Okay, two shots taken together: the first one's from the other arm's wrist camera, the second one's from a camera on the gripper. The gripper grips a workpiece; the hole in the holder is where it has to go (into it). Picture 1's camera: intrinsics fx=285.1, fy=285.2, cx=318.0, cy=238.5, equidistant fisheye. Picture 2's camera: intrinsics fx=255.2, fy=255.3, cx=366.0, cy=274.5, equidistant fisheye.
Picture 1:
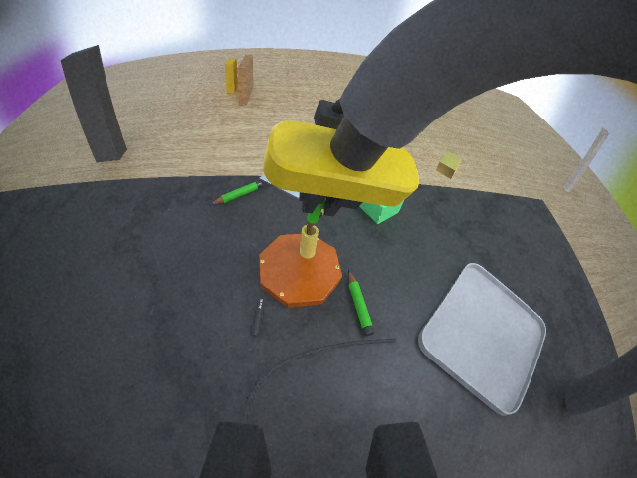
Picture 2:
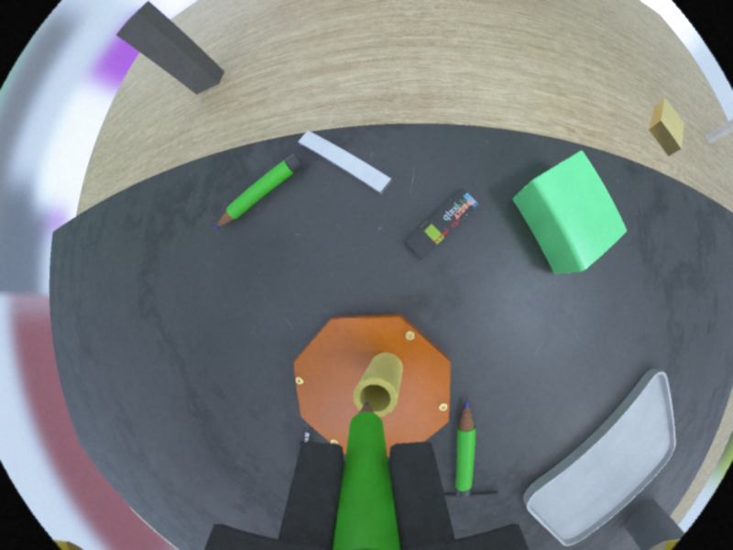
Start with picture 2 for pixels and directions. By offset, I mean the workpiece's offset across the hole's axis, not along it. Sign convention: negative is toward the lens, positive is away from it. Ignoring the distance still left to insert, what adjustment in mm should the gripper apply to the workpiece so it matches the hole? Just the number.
-4.1
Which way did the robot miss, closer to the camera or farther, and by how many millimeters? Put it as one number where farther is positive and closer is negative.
+4.1 mm
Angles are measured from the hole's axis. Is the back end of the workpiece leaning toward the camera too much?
Yes
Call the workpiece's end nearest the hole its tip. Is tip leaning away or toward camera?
away
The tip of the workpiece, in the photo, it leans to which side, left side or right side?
left
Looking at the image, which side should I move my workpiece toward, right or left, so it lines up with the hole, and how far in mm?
Right, 2.7 mm
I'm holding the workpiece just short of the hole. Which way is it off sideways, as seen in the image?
Left.
